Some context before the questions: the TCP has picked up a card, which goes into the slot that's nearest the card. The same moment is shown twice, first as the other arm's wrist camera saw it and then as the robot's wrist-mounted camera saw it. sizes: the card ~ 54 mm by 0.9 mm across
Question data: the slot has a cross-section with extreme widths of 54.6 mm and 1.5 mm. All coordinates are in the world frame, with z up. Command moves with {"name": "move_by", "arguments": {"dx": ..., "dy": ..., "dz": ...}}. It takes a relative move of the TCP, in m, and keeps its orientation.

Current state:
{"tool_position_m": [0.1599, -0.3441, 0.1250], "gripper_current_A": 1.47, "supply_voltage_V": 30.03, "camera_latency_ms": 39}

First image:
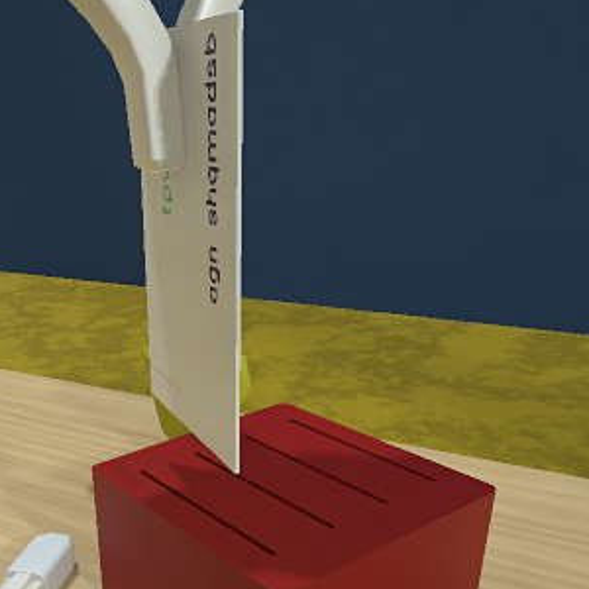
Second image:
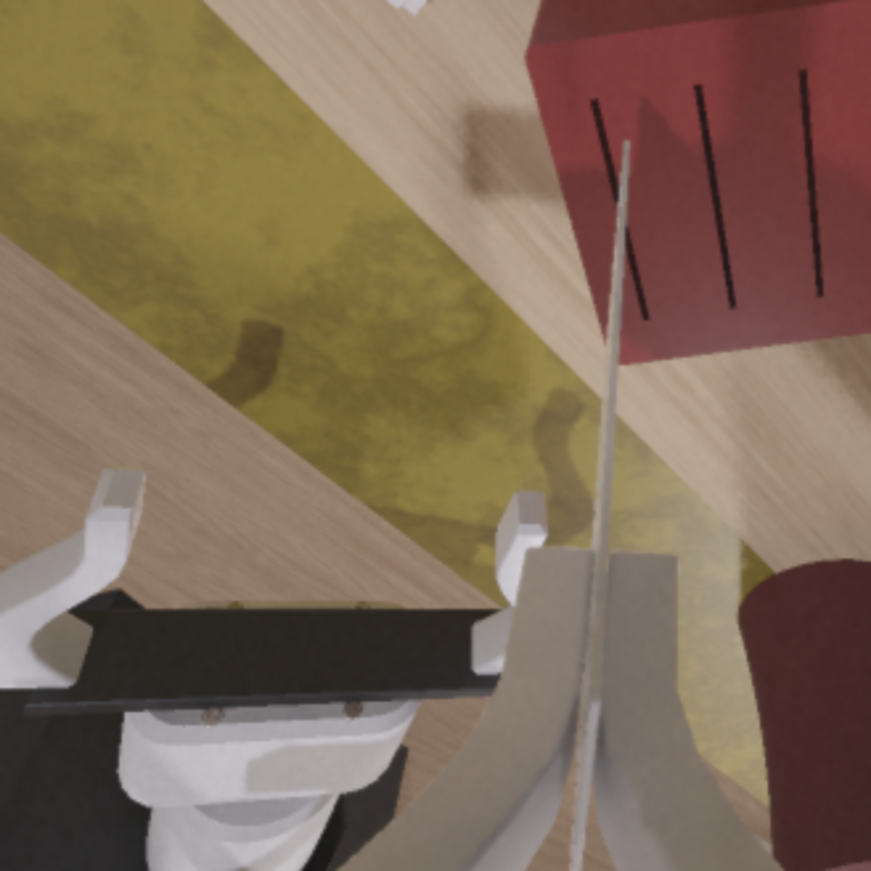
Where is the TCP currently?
[0.1599, -0.3441, 0.1250]
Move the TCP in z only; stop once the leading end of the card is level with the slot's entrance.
{"name": "move_by", "arguments": {"dx": 0.0000, "dy": 0.0000, "dz": -0.0207}}
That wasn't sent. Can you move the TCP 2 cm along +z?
{"name": "move_by", "arguments": {"dx": 0.0000, "dy": 0.0000, "dz": 0.0200}}
